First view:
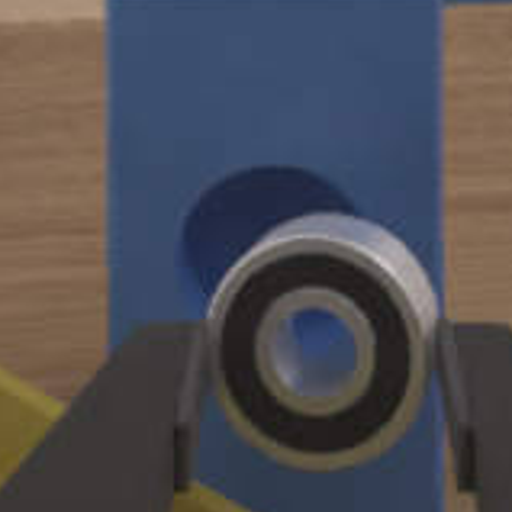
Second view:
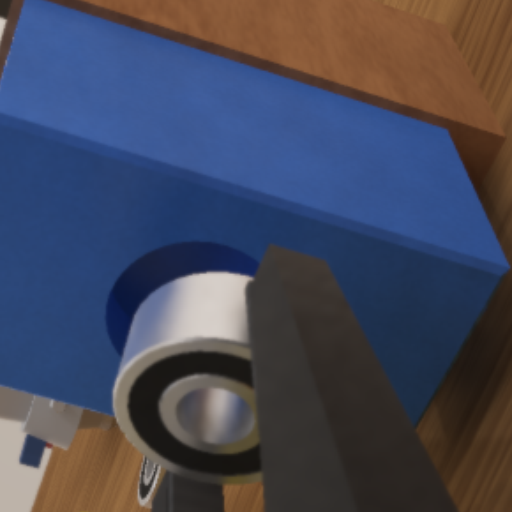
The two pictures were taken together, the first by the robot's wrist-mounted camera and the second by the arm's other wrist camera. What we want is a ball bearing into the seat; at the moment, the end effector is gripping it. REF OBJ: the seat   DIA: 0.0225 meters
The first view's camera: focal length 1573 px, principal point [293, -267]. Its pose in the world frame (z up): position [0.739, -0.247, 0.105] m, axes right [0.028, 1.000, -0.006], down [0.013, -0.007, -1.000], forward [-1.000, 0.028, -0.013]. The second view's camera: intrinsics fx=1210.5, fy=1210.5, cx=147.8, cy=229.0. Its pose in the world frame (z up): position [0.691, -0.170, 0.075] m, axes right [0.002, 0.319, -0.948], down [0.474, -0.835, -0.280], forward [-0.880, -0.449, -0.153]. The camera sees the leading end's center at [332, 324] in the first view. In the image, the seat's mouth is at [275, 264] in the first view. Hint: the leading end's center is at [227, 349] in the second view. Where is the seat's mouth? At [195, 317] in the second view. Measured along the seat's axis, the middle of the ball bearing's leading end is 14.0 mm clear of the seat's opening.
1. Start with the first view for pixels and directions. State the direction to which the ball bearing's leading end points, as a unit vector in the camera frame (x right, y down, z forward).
[0.19, 0.10, 0.98]
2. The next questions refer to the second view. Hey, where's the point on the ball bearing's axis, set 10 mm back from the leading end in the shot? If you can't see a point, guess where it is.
[215, 413]
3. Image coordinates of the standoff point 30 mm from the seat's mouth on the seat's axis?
[201, 483]
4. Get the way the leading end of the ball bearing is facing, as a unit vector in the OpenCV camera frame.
[0.18, -0.61, 0.78]
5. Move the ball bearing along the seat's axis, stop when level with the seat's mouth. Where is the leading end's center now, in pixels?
[222, 281]
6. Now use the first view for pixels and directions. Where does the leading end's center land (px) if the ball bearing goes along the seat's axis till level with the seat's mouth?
[331, 275]
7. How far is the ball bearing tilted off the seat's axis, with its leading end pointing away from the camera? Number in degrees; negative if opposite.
+6
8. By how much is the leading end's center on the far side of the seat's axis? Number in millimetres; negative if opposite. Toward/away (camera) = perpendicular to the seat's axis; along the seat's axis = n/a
+1.1
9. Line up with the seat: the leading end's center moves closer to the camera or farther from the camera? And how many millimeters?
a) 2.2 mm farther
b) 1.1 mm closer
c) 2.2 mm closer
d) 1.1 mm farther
b
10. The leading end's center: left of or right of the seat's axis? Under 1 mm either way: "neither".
Right
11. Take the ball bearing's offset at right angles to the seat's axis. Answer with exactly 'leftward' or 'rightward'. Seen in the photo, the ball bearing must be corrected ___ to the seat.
leftward
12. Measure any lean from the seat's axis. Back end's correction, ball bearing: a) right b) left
a
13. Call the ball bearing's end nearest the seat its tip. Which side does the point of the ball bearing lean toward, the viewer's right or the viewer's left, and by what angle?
The viewer's right, 10°
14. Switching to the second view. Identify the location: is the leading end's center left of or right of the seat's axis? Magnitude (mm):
3.6 mm right
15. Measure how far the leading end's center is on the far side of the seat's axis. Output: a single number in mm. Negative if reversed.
-5.3
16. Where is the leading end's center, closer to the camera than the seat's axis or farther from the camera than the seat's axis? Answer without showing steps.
Closer
